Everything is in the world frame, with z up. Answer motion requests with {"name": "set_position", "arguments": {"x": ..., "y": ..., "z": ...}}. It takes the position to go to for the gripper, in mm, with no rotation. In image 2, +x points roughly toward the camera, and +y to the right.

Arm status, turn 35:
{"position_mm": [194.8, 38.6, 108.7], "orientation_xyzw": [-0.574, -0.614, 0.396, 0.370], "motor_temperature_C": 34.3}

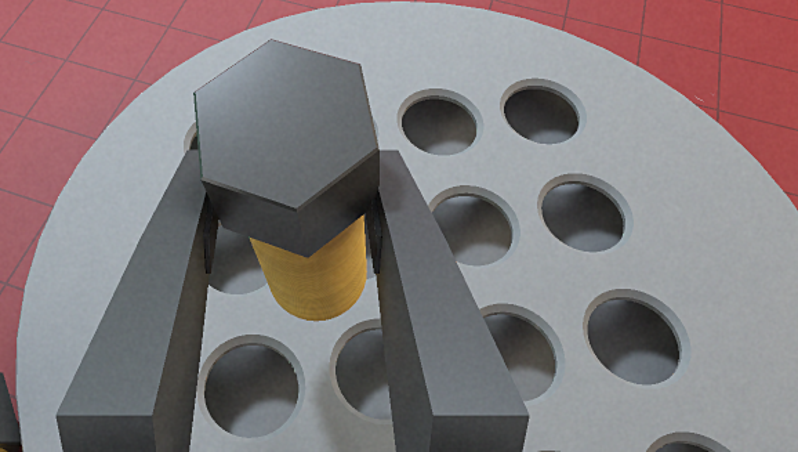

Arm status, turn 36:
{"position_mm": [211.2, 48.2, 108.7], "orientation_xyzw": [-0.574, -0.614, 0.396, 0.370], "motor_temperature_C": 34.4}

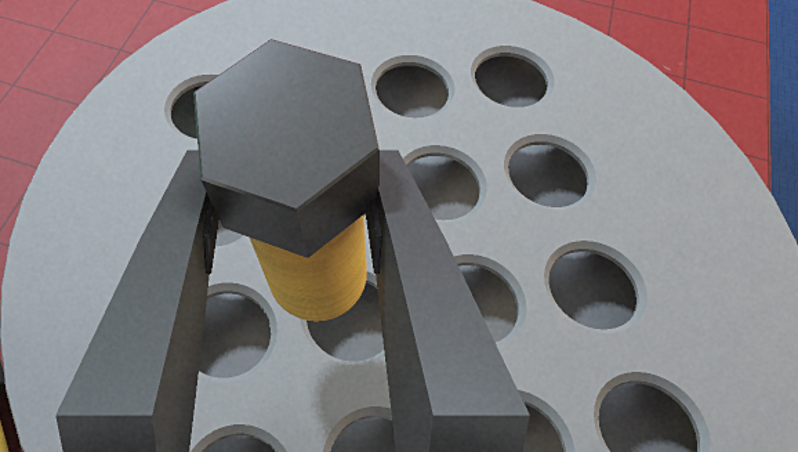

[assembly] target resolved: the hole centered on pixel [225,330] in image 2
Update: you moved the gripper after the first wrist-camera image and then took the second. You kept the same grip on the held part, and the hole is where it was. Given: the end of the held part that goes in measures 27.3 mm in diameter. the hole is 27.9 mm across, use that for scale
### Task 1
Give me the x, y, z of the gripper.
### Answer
[211.2, 48.2, 108.7]
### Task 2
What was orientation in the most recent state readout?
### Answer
[-0.574, -0.614, 0.396, 0.370]
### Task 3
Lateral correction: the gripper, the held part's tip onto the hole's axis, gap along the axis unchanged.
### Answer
{"name": "set_position", "arguments": {"x": 216.1, "y": 21.3, "z": 108.7}}
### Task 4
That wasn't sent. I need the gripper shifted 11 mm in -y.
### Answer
{"name": "set_position", "arguments": {"x": 211.2, "y": 37.2, "z": 108.7}}
